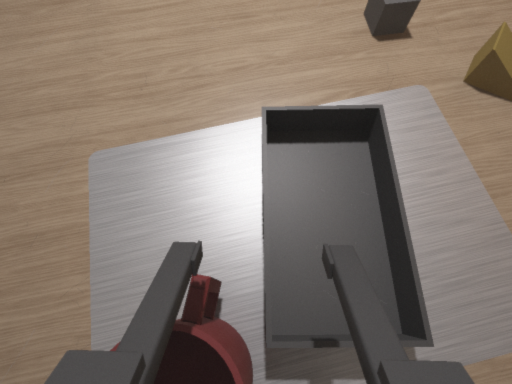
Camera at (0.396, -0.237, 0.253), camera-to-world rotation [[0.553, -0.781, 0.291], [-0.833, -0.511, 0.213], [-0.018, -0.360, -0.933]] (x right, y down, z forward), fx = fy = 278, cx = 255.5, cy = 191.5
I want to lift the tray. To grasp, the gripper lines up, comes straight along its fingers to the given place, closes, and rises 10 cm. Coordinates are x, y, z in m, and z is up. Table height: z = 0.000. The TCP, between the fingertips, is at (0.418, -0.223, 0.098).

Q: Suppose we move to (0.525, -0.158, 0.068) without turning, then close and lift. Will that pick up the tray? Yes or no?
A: No

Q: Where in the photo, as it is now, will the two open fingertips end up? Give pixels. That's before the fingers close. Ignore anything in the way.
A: (226, 101) and (307, 101)

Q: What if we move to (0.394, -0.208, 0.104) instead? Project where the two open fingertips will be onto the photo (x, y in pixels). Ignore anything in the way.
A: (149, 268) and (275, 271)

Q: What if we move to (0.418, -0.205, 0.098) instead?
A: (176, 230) and (292, 233)

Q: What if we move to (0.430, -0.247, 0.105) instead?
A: (249, 253) and (375, 255)

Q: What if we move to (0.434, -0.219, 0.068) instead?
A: (221, 232) and (319, 234)

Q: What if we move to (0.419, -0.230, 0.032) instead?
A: (227, 266) and (313, 268)

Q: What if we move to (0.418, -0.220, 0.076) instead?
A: (205, 251) and (310, 253)

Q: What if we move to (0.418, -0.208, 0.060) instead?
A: (195, 245) and (290, 247)

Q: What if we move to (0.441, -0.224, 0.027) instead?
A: (237, 239) and (318, 241)
